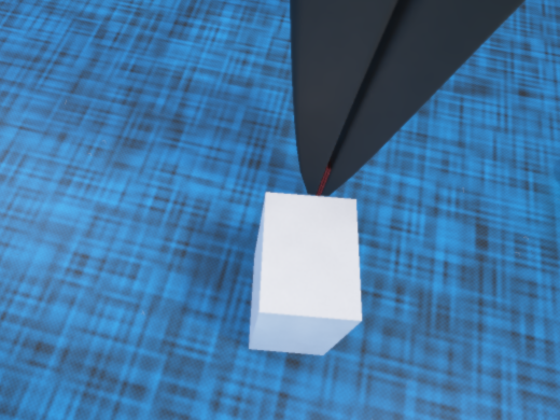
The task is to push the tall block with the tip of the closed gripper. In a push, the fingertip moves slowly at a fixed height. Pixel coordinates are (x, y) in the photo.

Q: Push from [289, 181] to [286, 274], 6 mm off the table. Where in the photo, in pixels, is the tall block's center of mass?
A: [297, 281]

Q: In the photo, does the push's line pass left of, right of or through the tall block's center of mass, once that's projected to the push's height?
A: Through it

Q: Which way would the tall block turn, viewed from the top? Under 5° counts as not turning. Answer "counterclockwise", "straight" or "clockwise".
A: straight
